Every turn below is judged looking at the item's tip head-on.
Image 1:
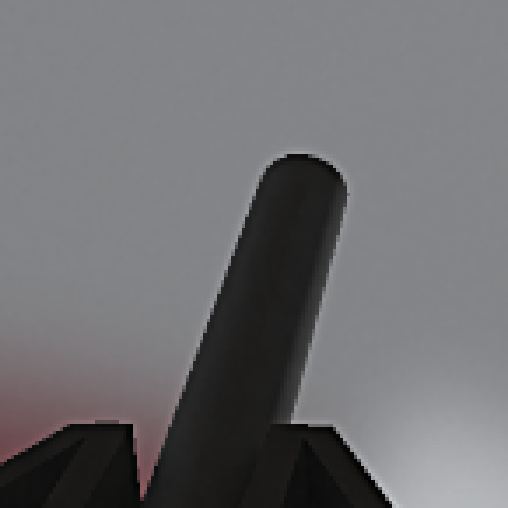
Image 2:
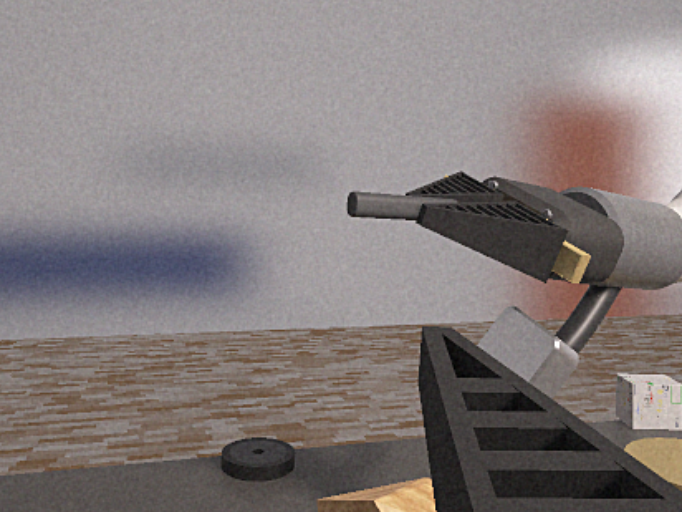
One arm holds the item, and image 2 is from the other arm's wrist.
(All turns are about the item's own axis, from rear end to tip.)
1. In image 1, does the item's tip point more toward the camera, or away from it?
Away
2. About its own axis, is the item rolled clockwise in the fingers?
No
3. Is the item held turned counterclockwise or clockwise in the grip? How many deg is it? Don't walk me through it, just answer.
Counterclockwise, 20.7°
